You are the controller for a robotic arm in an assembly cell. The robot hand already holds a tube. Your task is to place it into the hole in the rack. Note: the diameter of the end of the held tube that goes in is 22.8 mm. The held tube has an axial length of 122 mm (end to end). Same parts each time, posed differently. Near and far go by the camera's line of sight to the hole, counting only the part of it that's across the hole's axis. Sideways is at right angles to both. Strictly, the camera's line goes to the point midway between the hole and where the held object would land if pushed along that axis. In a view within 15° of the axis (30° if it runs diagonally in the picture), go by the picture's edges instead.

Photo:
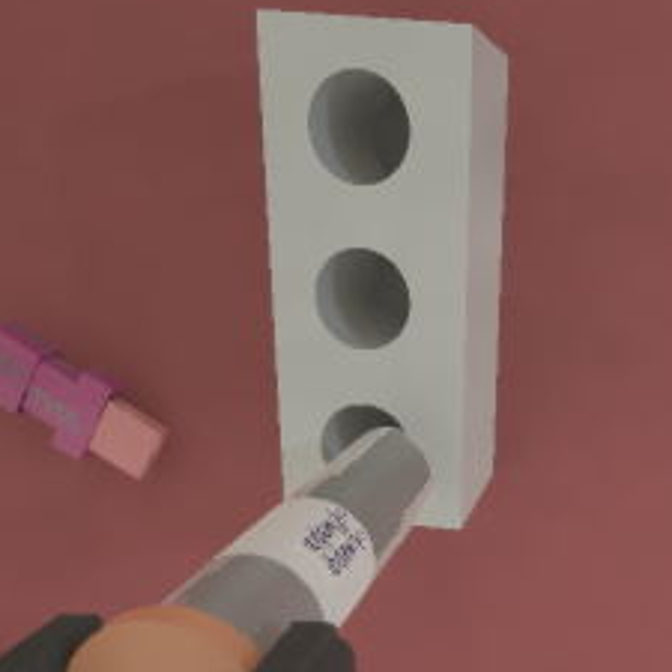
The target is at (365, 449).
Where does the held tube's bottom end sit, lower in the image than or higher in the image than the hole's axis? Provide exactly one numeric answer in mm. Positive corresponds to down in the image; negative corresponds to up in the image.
+2.4
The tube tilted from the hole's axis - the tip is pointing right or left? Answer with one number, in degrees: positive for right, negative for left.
0

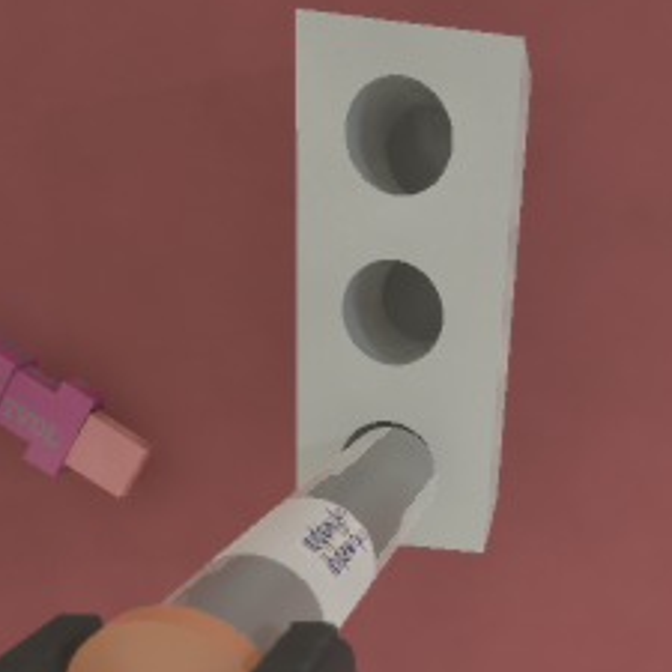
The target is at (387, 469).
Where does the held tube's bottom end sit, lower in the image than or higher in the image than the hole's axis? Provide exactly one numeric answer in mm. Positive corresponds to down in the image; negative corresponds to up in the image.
+0.5
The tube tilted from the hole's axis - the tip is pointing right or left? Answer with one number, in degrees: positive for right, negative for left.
+5

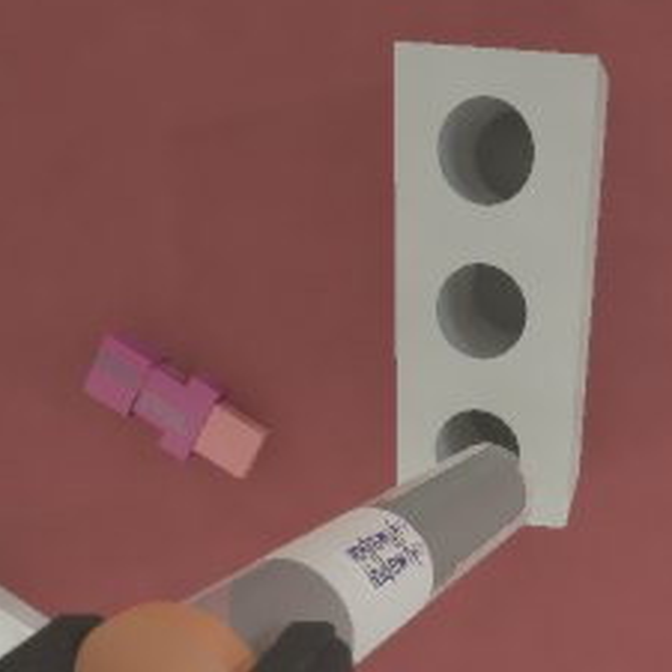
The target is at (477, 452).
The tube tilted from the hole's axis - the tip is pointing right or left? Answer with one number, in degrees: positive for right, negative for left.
+11

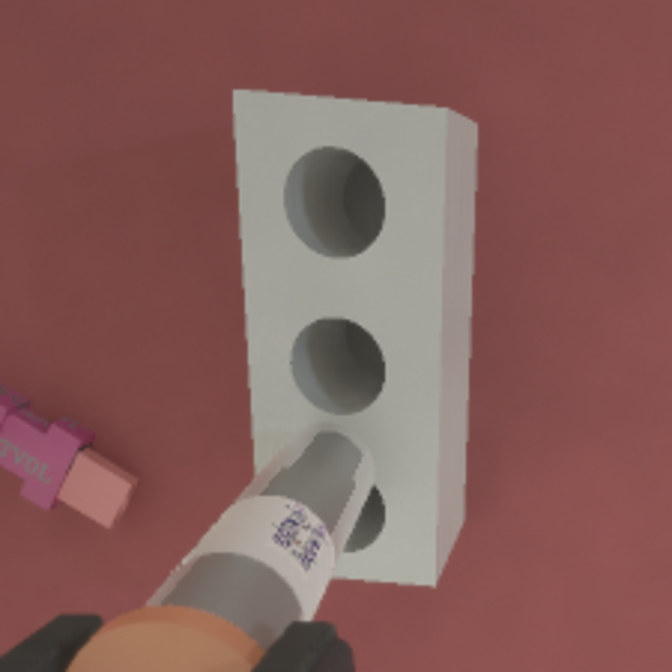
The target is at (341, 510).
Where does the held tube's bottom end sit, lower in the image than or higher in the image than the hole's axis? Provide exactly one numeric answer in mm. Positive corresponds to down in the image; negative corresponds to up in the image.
-14.3
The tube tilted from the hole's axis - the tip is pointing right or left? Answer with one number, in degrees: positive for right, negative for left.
-5

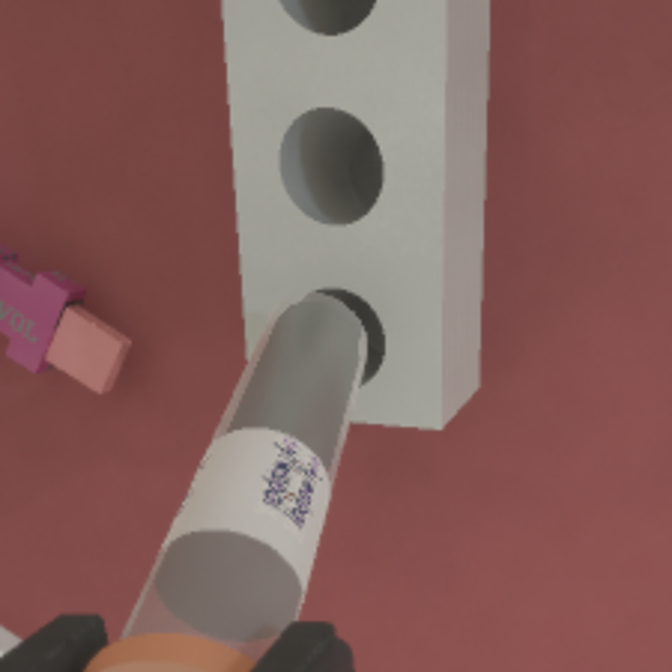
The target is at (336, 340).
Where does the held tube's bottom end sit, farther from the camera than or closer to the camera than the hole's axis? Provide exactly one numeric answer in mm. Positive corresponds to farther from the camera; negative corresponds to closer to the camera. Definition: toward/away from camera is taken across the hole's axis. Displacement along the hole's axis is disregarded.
+1.0
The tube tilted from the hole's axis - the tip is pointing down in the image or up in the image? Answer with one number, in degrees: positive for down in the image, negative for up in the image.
-18

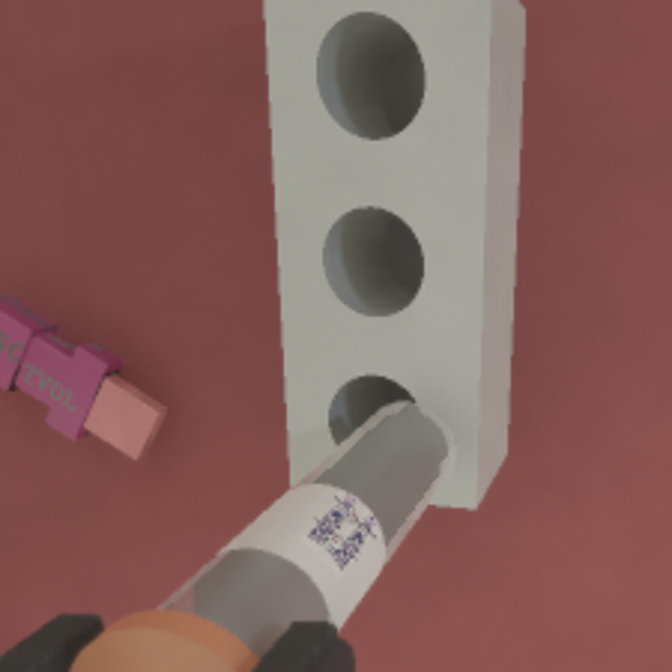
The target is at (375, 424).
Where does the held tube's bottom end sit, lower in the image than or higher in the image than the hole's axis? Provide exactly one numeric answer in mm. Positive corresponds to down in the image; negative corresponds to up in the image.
+4.9
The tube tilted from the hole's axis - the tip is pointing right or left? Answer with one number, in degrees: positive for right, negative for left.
+2

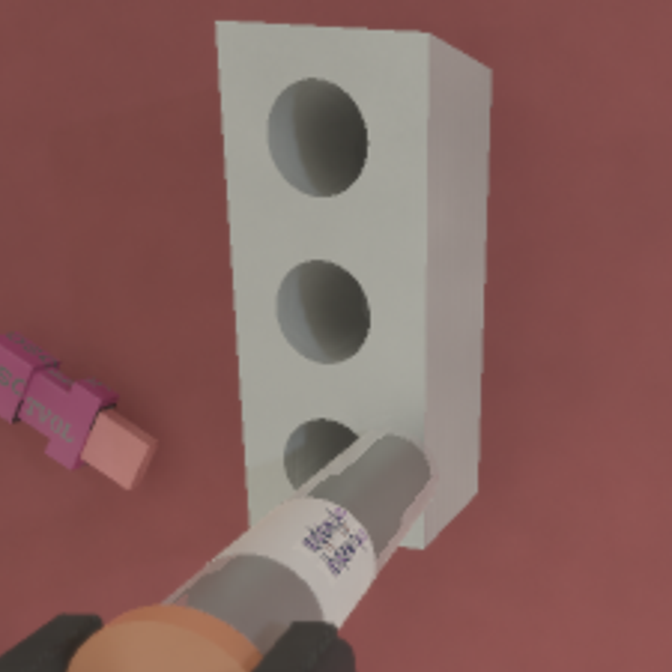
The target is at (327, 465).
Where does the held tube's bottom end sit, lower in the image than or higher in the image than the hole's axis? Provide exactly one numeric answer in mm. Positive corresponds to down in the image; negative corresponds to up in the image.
+0.1
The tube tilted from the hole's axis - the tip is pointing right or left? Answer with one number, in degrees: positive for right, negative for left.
-5

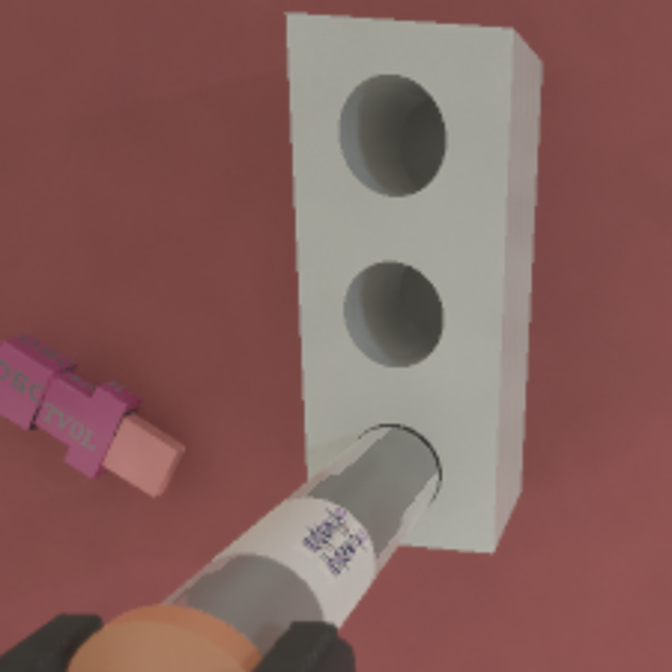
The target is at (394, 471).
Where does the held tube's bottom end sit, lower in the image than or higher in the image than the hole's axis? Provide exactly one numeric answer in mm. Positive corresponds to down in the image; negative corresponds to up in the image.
0.0
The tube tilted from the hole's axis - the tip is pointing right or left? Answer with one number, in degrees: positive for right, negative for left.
0
